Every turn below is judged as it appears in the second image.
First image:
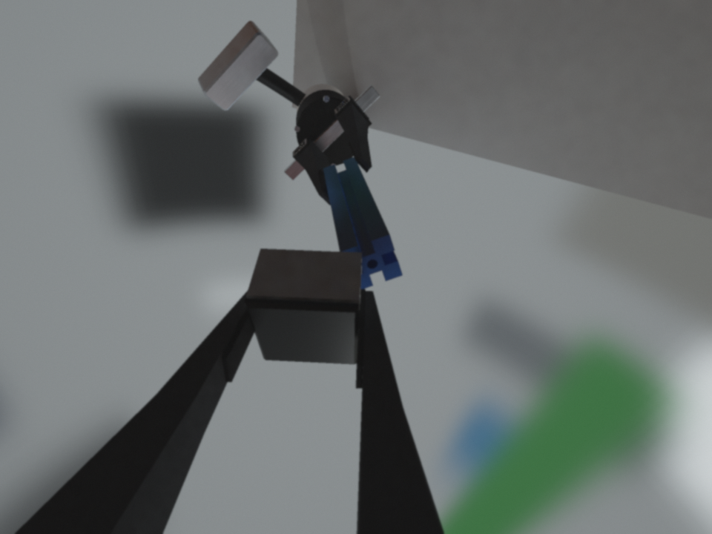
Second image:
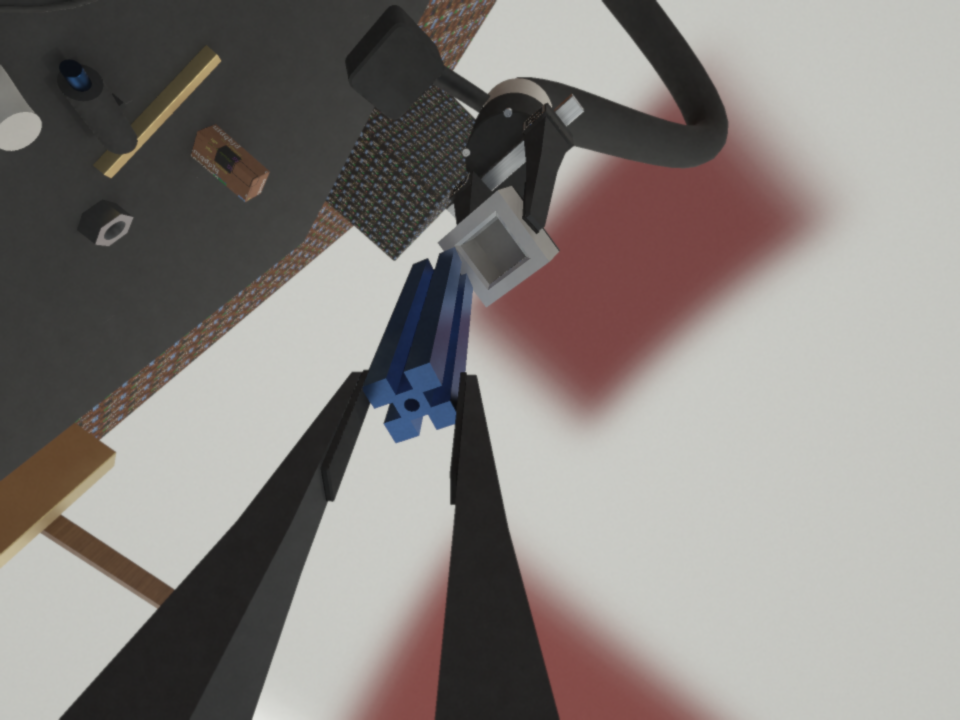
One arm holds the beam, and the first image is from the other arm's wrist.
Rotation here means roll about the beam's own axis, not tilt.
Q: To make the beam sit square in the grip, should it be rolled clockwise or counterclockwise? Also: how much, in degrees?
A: clockwise, 24°
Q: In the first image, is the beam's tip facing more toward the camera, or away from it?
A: toward
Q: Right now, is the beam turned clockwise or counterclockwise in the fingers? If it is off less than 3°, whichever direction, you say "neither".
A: counterclockwise
